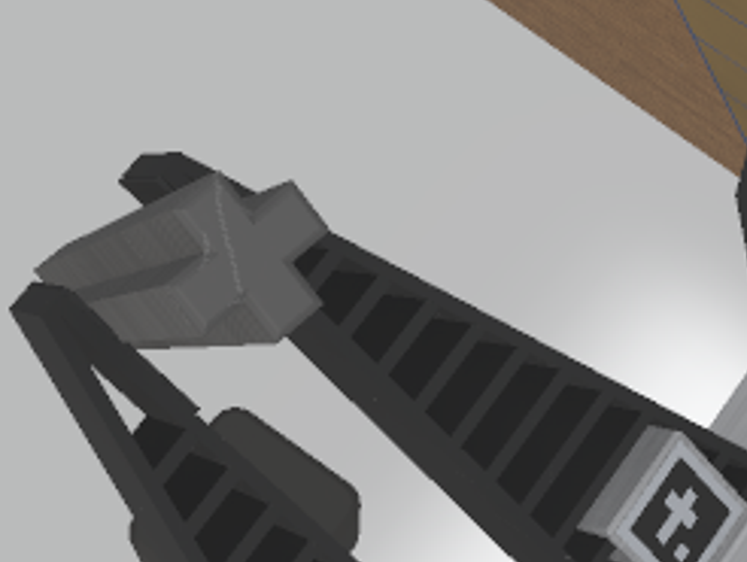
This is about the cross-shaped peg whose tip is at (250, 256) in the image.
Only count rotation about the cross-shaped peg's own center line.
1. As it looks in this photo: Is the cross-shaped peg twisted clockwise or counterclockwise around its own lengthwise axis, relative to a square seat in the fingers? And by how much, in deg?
clockwise, 11°
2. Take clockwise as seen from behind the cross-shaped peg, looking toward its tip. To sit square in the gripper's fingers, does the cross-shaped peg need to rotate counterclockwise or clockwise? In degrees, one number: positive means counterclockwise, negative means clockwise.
-11
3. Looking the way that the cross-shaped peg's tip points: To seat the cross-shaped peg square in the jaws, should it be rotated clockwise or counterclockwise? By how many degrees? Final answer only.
clockwise, 11°
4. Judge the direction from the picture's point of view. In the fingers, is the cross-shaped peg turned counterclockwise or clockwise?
clockwise
